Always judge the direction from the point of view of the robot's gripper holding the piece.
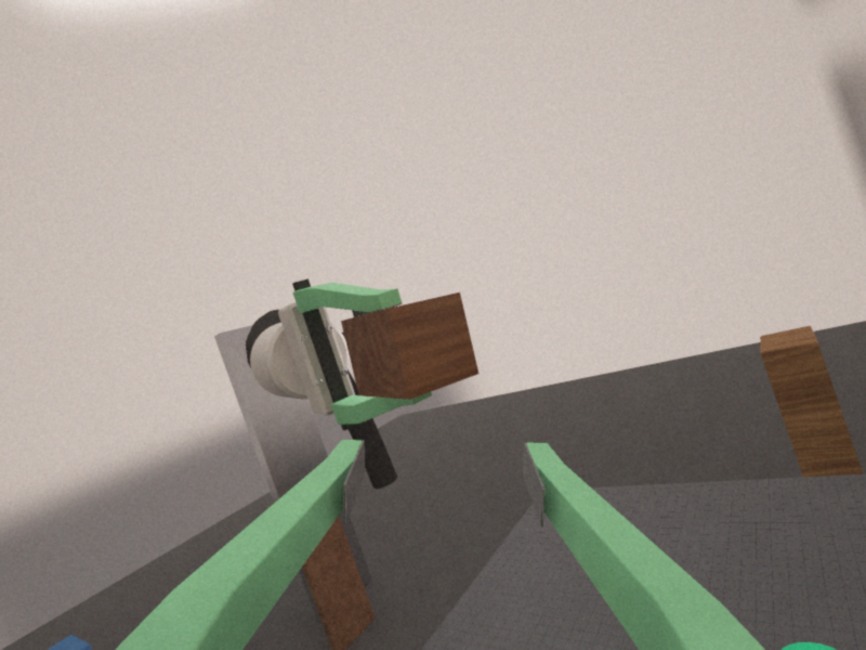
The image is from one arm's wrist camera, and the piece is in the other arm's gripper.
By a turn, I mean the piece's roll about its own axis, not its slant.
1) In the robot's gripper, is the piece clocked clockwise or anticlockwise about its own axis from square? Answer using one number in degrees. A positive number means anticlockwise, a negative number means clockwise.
5
